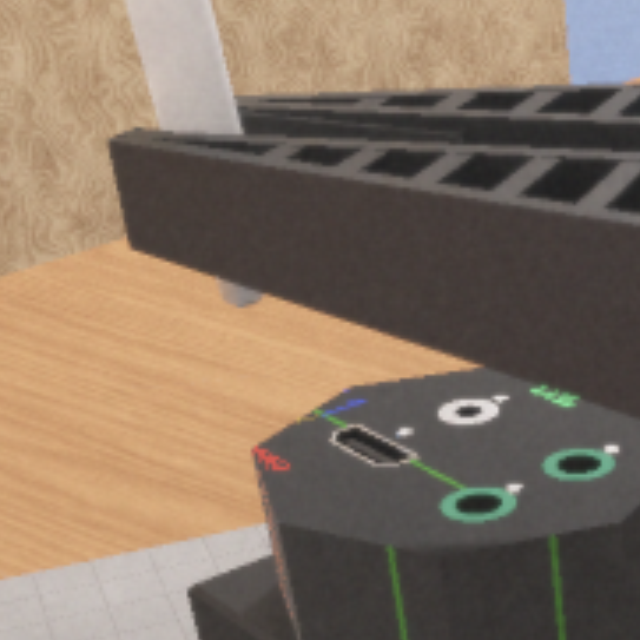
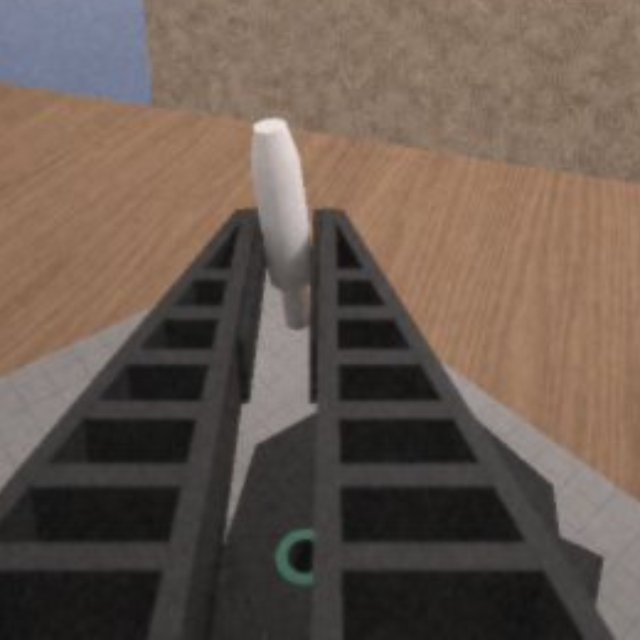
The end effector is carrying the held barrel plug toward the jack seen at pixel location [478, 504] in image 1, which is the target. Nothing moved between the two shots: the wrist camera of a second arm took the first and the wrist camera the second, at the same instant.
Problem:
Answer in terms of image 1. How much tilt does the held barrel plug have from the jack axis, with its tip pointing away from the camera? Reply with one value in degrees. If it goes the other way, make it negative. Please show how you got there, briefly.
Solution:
Tip at (245, 299)
30 mm back along its center line: (181, 54)
If it were straight, that would be at (195, 46)
The difference has a component of 5.9 px closer to the camera
At about 1.92 px/mm, that's 5.9 / 1.92 = 3.1 mm
Its tail end leans asin(3.1 / 30) = 6° that way, so its tip points farther from the camera
So: 6

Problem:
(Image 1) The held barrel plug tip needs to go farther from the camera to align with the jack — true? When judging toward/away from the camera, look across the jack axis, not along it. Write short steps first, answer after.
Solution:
Image 1: tip at (245, 299), jack at (478, 504)
Image 2: tip at (299, 323), jack at (304, 555)
Let g be the gap along the axis, d the offset away from image 1's camera, and s the offset to the right in image 1
s ≈ -24.8 mm
In image 1 it looks 27.9 mm out along the axis: 0.89 g + 0.45 d + 0.03 s = 27.9
In image 2 it looks -0.3 mm across the axis (right is positive): 0.9 d + 0.43 s = -0.3
Solving: g = 26.4 mm, d = 11.5 mm
So: no

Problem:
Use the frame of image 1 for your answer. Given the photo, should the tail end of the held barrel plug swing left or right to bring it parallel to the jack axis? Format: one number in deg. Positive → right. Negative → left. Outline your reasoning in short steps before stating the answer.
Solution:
Tip at (245, 299)
30 mm back along its center line: (181, 54)
If it were straight, that would be at (195, 46)
The difference has a component of 12.9 px left
At about 9.29 px/mm, that's 12.9 / 9.29 = 1.4 mm
Its tail end leans asin(1.4 / 30) = 3° that way, so its tip points right
So: 3

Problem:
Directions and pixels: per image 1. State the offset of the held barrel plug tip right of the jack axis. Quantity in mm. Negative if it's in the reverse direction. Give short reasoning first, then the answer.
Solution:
Tip at (245, 299), jack at (478, 504)
Gap along the axis ≈ 26.2 mm
Pushed straight in, it lands at (282, 488)
Its miss has a component of 191.3 px left
Scale that way ≈ 7.72 px/mm
Offset = 191.3 / 7.72 = 24.8 mm
So: -24.8
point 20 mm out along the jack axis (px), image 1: (461, 361)
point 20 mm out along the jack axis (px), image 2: (303, 466)
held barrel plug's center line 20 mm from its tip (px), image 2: (286, 235)
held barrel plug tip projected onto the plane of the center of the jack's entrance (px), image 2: (301, 429)
